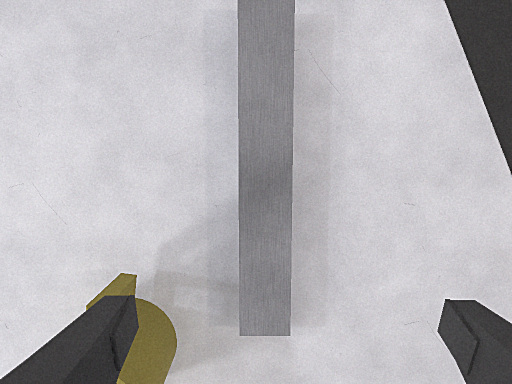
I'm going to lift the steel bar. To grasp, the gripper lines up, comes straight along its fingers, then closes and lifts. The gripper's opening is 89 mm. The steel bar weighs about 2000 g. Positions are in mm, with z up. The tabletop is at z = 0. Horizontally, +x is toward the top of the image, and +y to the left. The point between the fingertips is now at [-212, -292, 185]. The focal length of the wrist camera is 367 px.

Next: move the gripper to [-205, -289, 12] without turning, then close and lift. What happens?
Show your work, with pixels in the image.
Open fingertips: [206, 201] and [323, 202]
Their height above the table: 12 mm
Way in: clear.
The fingers overlap it by 19 mm from their tips.
Width at the pads: 37 mm
Once gripped, the pads press on it head-on.
Weight: about 2000 g
Center of mass: [265, 175]
That's more twist than the pads can resist.
Answer: It swings in the fingers, since they grip too far from its center of mass.

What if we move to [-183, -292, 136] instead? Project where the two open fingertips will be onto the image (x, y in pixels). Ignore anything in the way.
[172, 192] and [386, 195]

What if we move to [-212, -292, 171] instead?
[151, 291] and [419, 295]
